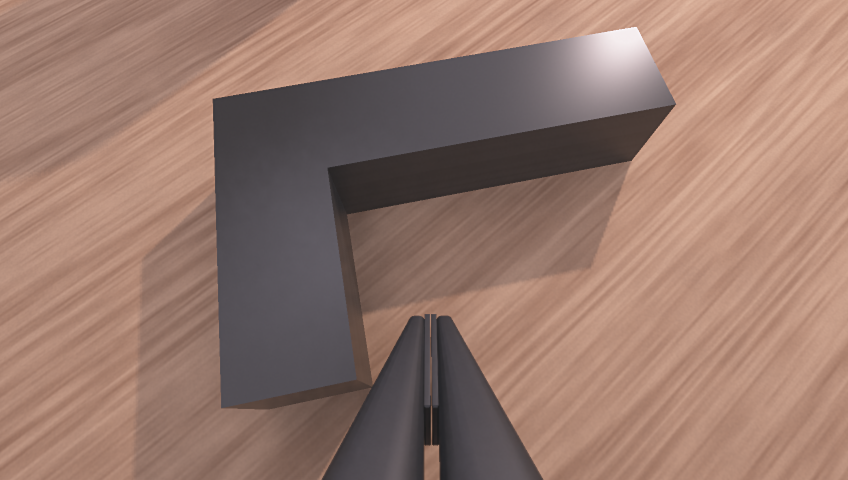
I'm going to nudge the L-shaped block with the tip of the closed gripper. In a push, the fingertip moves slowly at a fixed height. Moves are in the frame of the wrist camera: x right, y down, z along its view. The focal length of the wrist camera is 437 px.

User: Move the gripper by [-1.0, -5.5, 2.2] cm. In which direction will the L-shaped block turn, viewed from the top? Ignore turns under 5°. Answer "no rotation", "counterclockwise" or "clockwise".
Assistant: no rotation

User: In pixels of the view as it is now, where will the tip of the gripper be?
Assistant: [393, 128]

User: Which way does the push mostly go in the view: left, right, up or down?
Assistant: up

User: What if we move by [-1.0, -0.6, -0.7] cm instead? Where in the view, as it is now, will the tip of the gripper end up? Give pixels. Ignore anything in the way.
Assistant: [388, 313]

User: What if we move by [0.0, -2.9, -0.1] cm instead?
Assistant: [430, 213]

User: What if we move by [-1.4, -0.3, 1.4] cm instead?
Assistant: [379, 312]

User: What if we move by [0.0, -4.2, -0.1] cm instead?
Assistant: [430, 160]
